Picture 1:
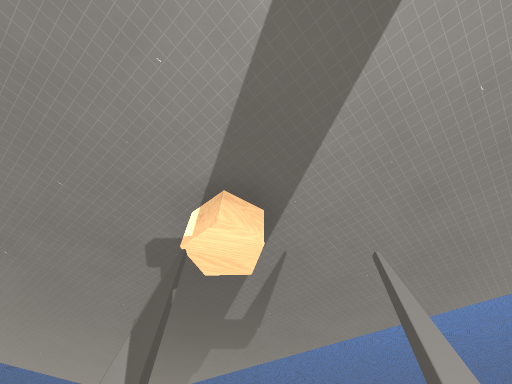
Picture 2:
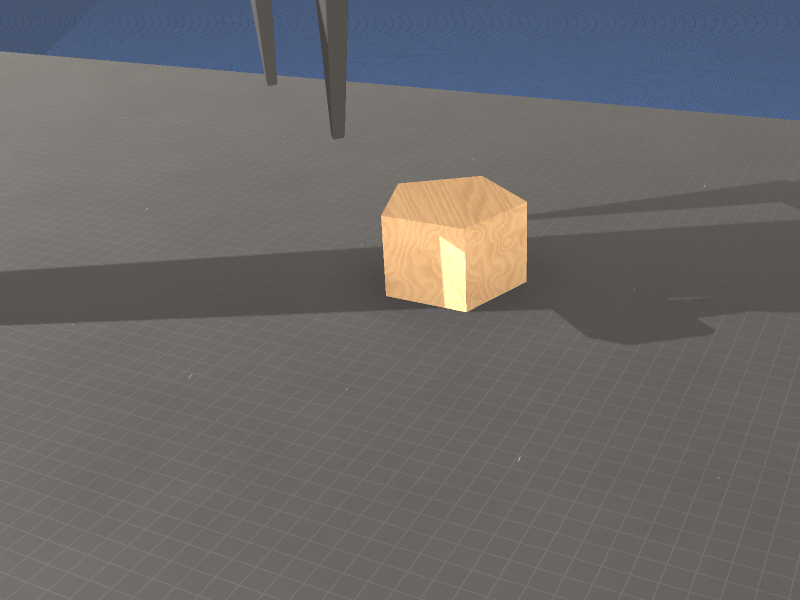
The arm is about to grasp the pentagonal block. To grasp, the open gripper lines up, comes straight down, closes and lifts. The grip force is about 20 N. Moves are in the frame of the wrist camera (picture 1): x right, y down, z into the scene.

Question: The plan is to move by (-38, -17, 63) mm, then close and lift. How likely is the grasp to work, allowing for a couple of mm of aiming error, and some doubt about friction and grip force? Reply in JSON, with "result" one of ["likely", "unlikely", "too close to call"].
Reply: {"result": "unlikely"}

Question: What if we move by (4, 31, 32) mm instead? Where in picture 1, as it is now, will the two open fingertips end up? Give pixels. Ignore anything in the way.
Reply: (205, 284) and (356, 287)

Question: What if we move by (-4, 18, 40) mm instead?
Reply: (196, 262) and (340, 264)

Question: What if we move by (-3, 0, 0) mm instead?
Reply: (181, 251) and (368, 253)

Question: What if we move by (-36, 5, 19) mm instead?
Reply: (138, 251) and (301, 252)

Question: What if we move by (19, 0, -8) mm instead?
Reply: (217, 255) and (416, 257)

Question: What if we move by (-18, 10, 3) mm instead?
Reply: (156, 266) and (338, 269)

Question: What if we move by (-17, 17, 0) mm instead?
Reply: (156, 282) and (342, 284)
